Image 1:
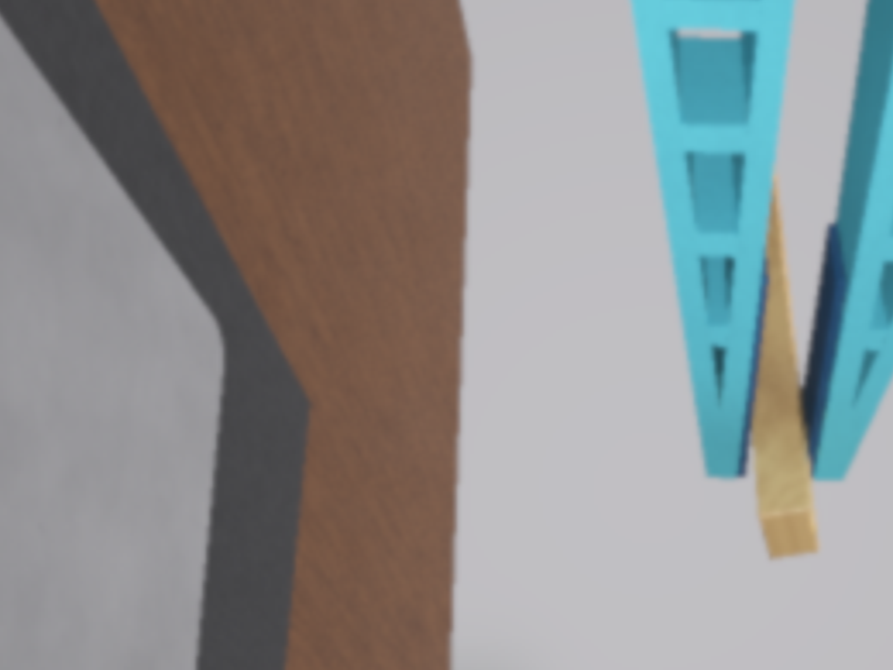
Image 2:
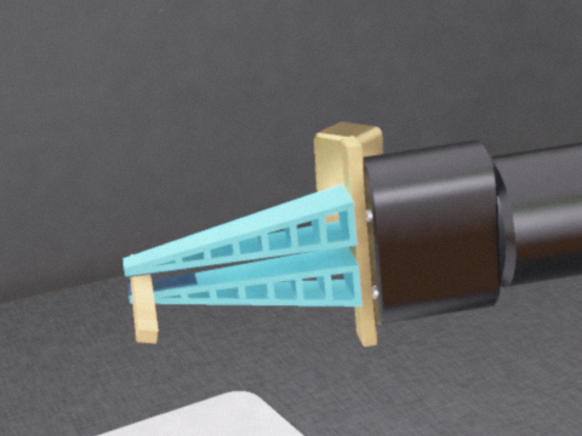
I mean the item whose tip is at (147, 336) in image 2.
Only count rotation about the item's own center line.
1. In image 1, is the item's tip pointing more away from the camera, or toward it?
away
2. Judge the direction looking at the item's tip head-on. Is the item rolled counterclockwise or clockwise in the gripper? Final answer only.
clockwise
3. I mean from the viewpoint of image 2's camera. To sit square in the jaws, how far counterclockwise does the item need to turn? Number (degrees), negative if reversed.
15
